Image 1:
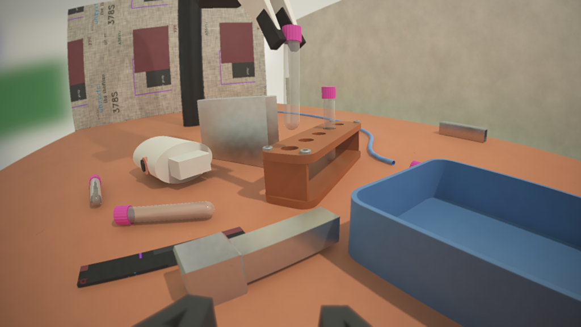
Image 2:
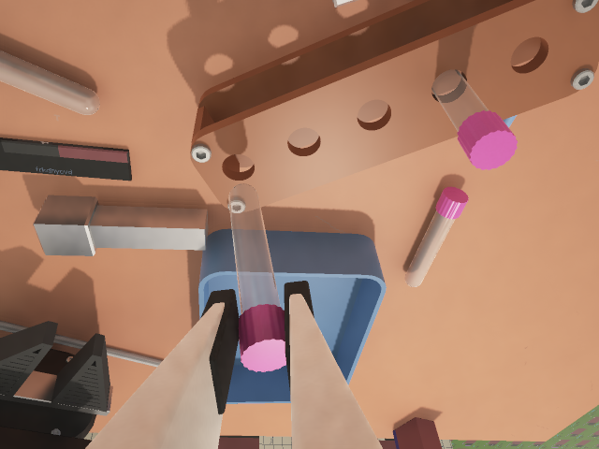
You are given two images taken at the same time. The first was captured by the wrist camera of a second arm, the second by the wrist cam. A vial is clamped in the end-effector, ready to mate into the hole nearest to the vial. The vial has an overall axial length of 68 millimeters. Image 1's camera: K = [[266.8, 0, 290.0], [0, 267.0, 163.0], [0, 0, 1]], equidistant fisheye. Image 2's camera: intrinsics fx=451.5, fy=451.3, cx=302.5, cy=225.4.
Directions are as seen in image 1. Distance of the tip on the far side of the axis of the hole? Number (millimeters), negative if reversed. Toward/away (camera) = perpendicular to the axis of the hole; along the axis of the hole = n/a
+0.3
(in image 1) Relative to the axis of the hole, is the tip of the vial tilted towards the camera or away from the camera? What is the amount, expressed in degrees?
7° towards
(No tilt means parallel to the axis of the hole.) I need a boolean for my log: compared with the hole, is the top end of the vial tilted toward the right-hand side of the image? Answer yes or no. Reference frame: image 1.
yes
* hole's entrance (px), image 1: [289, 148]
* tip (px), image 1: [291, 129]
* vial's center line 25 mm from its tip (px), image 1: [291, 91]
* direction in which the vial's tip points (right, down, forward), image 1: [0.00, 0.98, 0.18]
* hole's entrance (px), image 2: [238, 167]
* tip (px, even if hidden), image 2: [242, 190]
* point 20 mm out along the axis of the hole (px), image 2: [236, 203]
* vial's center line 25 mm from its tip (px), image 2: [249, 236]
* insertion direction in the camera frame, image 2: [-0.08, -0.68, 0.73]
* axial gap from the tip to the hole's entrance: 12.1 mm
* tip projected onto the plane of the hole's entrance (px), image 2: [242, 169]
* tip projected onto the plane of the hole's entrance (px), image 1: [292, 147]
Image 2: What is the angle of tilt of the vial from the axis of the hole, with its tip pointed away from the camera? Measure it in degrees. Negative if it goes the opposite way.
+4
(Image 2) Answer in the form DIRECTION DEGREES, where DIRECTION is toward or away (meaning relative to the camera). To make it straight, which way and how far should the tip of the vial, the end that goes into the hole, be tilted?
toward 4
